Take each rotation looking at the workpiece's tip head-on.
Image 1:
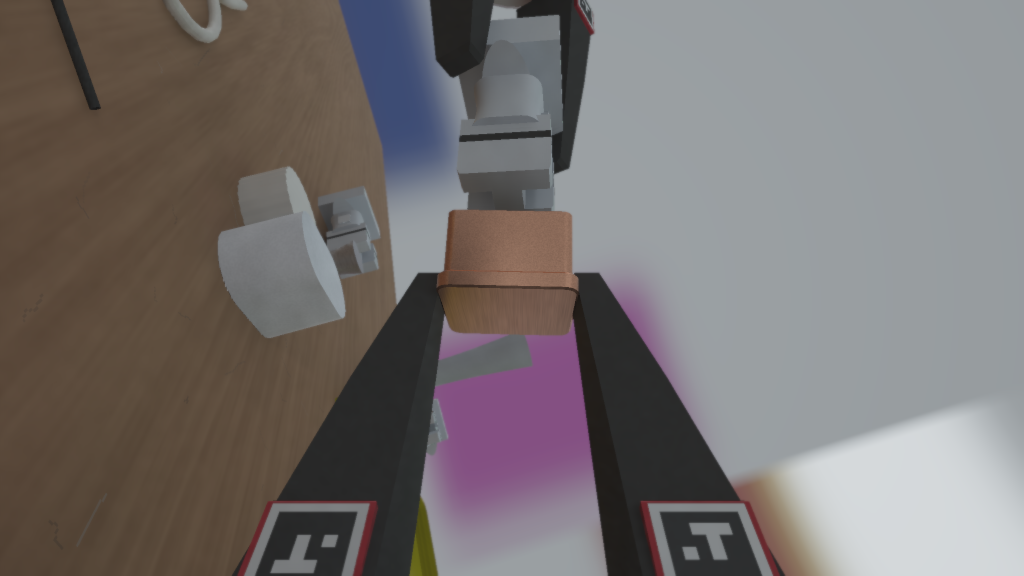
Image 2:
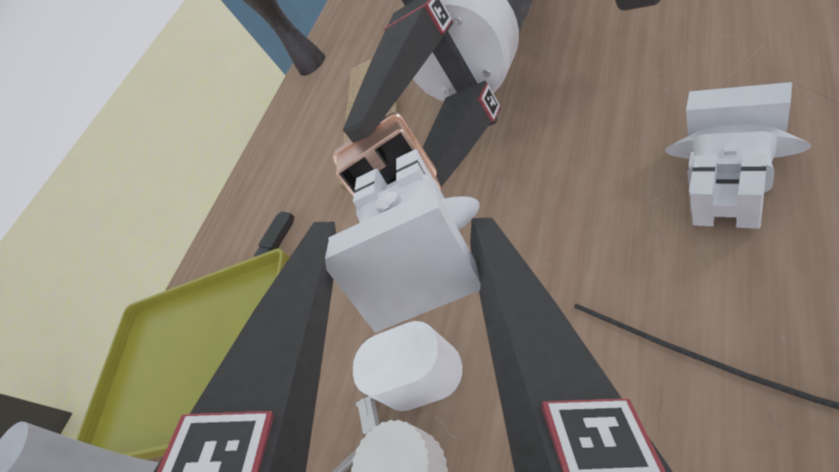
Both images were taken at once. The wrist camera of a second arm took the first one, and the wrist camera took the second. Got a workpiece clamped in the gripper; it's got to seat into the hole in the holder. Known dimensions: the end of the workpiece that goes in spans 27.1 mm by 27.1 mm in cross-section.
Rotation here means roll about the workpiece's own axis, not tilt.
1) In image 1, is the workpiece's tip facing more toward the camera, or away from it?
Toward
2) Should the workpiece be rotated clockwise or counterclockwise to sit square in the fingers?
Counterclockwise
